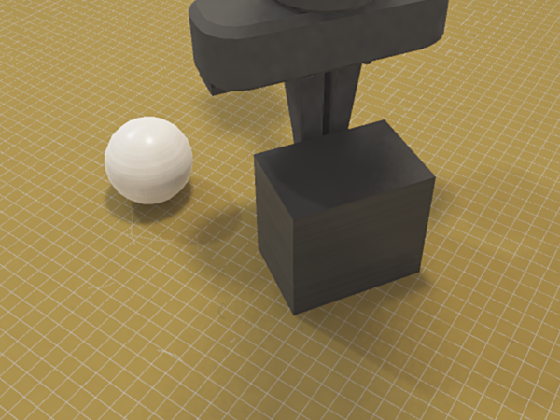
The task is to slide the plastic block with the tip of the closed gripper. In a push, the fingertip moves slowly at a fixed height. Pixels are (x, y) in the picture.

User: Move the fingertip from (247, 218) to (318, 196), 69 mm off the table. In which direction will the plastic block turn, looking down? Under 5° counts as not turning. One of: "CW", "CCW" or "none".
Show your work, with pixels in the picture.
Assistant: In the picture, it goes mostly right.
The center of mass is at (339, 215). Projected to the push's height, it's at (342, 171).
The push's line passes below the center of mass.
Pushing right, below the center of mass, turns it counterclockwise.
Answer: CCW
